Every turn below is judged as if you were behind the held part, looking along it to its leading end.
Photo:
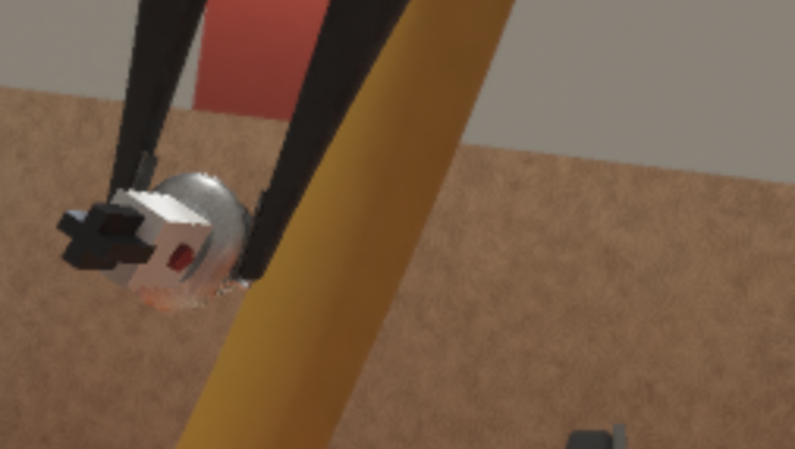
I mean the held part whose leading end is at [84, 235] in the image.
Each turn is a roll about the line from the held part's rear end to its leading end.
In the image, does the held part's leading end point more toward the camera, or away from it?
toward
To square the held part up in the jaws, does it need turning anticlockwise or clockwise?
clockwise
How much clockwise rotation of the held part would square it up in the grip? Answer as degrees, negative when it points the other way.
14
